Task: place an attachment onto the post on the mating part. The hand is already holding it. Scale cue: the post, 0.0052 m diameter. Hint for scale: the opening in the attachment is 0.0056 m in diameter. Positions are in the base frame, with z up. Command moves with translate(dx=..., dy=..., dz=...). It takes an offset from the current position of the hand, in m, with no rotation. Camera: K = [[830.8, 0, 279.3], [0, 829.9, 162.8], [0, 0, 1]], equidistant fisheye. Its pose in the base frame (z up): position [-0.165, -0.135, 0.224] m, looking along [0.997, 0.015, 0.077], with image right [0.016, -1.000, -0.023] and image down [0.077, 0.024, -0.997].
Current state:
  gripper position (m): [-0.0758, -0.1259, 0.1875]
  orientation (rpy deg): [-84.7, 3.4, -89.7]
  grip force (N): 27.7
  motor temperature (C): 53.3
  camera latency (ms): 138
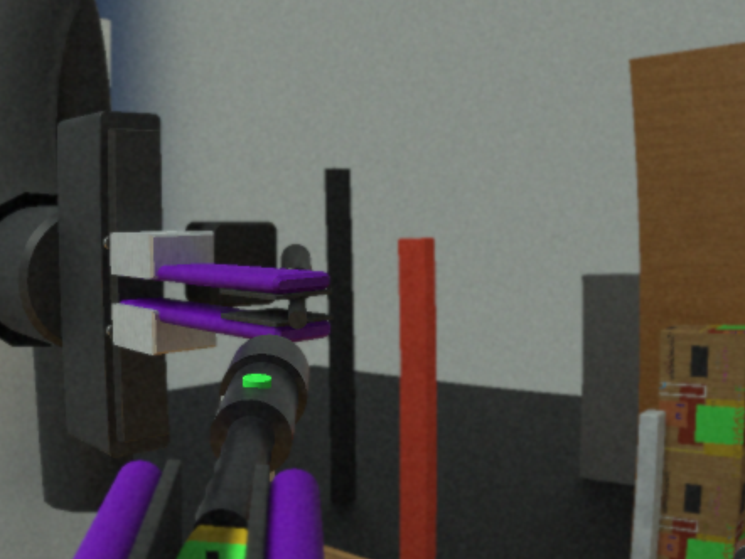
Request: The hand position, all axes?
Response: [-0.0758, -0.1259, 0.1875]
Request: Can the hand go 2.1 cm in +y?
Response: translate(dx=0.0000, dy=0.0210, dz=0.0000)
